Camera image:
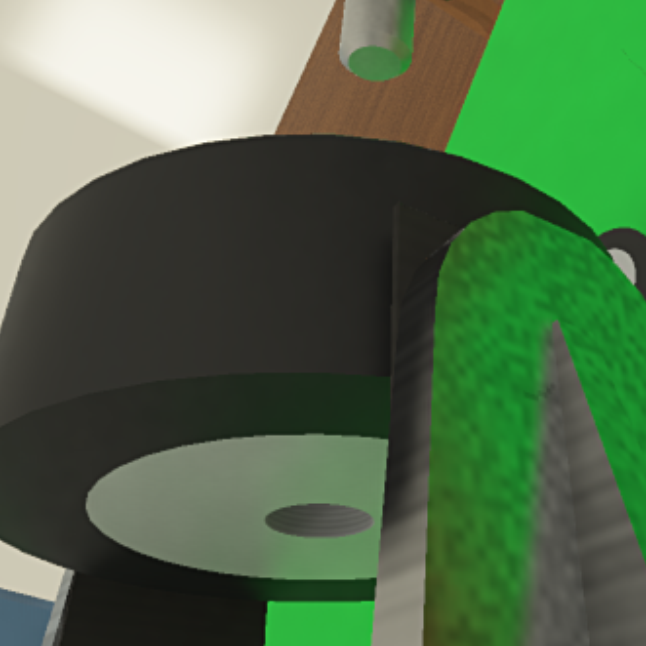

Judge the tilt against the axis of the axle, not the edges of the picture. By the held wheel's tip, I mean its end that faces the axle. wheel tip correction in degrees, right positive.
2
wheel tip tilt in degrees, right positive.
-2
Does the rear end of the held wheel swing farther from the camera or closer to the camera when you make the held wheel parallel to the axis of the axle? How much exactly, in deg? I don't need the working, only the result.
farther, 6°
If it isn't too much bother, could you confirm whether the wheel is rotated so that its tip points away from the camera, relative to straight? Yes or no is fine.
Yes
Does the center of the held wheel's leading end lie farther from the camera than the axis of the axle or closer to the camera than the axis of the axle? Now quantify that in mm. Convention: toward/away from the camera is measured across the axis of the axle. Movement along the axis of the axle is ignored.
closer, 1.0 mm
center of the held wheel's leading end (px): [331, 318]
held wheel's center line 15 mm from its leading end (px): [322, 469]
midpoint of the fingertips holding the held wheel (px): [318, 396]
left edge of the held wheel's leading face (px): [30, 304]
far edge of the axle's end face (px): [372, 80]
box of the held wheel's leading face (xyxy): [25, 126, 618, 432]
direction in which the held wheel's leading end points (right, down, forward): [-0.03, -0.80, 0.60]
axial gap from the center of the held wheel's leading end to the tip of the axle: 33.5 mm
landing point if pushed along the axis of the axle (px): [359, 56]
